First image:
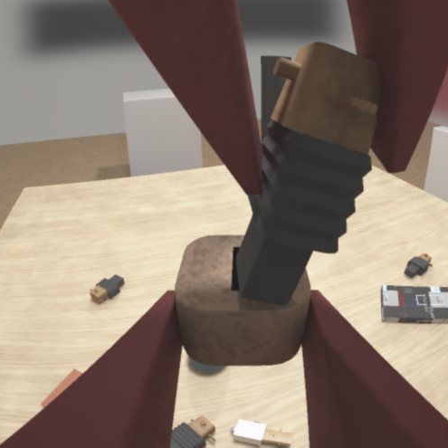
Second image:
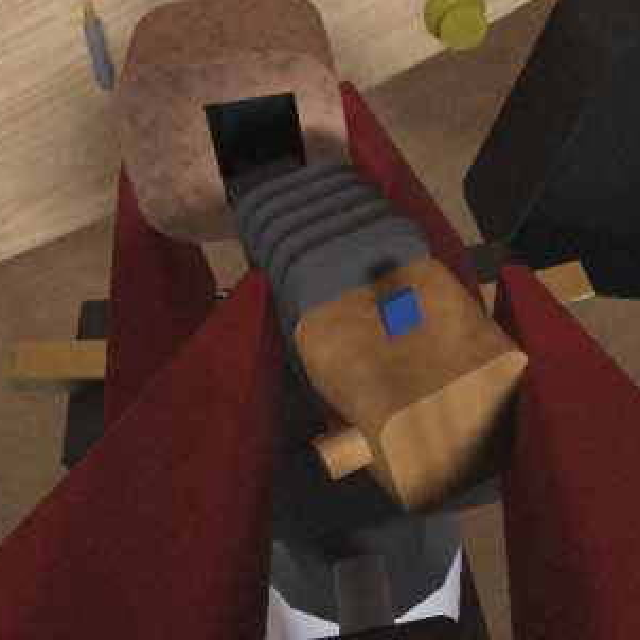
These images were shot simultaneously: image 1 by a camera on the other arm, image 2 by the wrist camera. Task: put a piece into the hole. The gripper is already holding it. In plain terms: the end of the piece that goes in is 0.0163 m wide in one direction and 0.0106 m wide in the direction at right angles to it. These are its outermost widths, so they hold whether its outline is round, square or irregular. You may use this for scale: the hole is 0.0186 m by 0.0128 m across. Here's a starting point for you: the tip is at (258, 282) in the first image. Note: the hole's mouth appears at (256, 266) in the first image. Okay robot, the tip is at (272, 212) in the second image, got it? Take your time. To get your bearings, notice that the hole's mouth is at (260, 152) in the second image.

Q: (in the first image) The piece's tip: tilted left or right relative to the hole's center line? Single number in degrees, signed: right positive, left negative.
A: -18.1
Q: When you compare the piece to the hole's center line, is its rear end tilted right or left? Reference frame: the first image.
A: Right
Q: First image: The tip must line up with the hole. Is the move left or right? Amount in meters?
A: Left, 0.0006 m
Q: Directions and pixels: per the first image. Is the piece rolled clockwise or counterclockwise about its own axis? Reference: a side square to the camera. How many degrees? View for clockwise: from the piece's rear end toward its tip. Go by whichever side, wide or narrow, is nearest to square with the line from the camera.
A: Counterclockwise, 19.4 degrees
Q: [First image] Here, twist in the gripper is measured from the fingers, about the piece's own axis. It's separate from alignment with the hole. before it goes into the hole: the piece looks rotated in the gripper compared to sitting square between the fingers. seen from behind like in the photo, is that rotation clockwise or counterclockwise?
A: counterclockwise
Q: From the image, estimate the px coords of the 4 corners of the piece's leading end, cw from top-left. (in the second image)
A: (226, 181), (290, 156), (314, 240), (254, 264)
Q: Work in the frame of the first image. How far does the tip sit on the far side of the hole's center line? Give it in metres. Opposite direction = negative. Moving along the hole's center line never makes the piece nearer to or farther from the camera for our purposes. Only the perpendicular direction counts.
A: -0.0092
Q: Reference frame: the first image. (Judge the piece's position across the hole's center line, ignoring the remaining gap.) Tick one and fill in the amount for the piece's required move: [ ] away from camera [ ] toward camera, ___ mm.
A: Away from camera, 9.2 mm
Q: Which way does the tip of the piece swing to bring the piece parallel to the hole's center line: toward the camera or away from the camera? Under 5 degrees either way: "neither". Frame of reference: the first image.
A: Away
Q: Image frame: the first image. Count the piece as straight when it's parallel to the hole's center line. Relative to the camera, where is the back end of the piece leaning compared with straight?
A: Away from the camera
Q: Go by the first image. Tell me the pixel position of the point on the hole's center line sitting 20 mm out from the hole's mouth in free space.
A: (258, 199)
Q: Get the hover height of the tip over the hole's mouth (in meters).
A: 0.0027 m
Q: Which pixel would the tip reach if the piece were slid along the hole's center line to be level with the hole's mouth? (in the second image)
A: (271, 200)
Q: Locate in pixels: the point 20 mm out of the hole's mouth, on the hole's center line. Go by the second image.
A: (265, 243)
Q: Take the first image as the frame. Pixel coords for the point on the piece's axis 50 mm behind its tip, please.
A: (336, 70)
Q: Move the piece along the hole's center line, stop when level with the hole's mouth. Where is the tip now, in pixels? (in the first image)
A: (258, 290)
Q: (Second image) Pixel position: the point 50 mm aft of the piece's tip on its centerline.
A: (451, 423)
